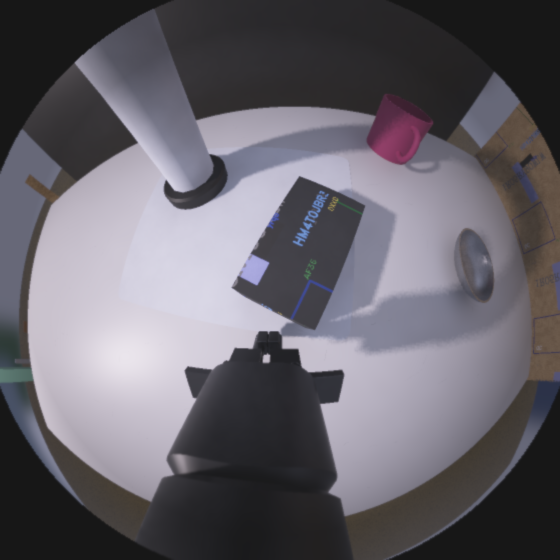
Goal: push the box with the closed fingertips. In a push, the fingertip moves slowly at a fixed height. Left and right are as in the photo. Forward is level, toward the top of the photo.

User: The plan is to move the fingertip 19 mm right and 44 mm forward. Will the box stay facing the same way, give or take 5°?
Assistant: Yes.

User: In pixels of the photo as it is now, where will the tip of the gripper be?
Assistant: (290, 288)

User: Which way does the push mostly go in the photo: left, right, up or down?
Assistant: up

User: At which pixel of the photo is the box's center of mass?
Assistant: (303, 250)

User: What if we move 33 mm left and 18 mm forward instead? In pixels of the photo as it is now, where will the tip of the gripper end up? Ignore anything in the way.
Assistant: (232, 316)

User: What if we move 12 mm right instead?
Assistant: (282, 337)

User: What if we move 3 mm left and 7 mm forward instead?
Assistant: (265, 329)
